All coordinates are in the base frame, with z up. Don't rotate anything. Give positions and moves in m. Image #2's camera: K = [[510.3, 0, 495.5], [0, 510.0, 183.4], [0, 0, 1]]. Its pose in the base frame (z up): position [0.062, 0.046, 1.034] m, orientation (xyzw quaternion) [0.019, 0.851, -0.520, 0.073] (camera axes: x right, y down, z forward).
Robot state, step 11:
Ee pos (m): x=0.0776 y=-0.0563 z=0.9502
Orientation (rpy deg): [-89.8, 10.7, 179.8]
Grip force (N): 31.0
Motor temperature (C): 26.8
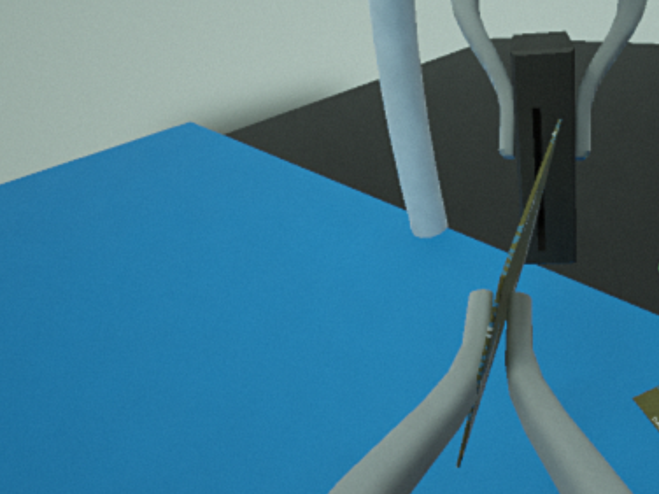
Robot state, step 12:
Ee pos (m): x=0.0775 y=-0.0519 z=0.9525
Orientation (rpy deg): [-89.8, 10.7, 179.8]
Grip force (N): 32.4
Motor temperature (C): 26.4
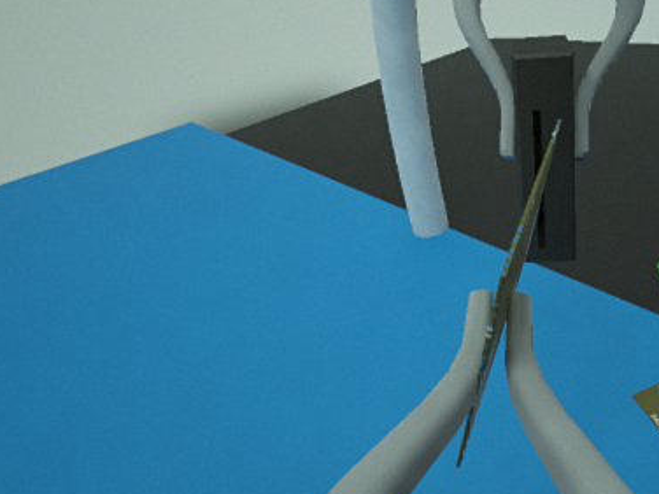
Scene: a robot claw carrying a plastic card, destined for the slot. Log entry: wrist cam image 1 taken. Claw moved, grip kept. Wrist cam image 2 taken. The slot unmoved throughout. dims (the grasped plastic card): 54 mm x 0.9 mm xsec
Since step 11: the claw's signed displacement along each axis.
x=-0.0001 y=0.0044 z=0.0023
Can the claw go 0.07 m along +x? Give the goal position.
x=0.1475 y=-0.0519 z=0.9525
